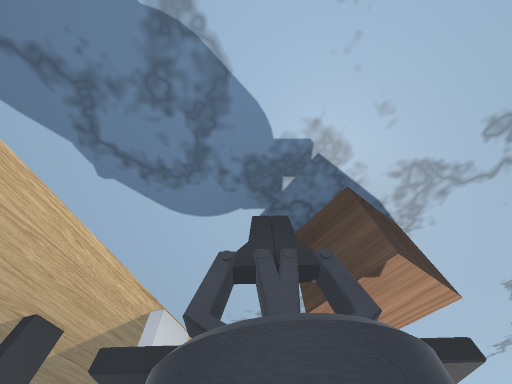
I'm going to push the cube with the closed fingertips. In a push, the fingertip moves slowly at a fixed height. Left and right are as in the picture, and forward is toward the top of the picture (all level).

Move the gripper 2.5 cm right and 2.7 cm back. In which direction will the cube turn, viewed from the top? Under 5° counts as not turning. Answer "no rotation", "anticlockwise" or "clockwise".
anticlockwise

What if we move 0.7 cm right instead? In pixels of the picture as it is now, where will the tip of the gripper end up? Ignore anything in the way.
(282, 223)

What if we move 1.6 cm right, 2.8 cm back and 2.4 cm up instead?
(303, 295)

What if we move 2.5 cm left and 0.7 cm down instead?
(223, 217)
